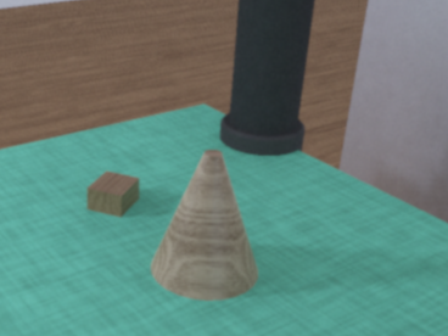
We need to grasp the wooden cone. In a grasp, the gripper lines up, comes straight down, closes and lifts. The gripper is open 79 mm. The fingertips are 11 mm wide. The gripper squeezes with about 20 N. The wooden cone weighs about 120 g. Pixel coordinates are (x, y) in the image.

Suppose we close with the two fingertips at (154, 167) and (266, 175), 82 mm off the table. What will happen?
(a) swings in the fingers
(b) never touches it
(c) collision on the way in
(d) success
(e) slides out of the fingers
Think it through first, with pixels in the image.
Way in: clear.
The fingers overlap it by 15 mm from their tips.
Width at the pads: 22 mm
Once gripped, the pads press on it about 20° from head-on.
Weight: about 120 g
Center of mass: (206, 237), 1 mm horizontally from the middle of where it's gripped
The pads can hold that.
Answer: d
